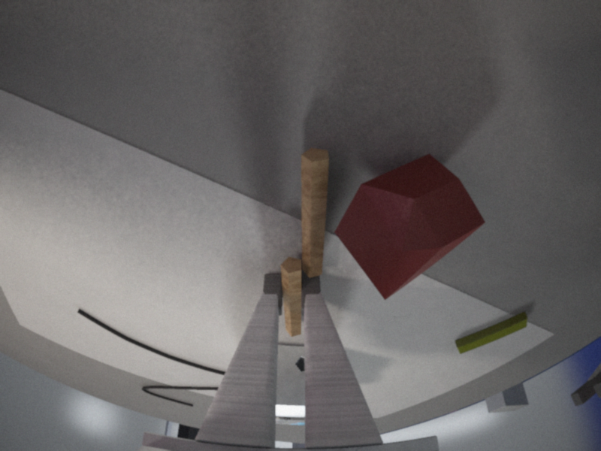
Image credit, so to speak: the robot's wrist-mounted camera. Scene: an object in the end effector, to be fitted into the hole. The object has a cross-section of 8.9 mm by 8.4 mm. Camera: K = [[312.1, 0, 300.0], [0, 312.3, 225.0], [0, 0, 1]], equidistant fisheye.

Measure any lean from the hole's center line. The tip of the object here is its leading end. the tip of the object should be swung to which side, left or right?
left

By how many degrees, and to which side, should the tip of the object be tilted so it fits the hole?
9° to the left

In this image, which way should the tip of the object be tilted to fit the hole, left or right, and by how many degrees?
Left, 9 degrees

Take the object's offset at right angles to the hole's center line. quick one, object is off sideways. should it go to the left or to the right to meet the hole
to the right

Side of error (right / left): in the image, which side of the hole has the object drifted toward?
Left

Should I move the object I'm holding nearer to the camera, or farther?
I should move it nearer.

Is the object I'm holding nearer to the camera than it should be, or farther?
It's farther than it should be.

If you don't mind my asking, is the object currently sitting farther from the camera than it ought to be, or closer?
farther
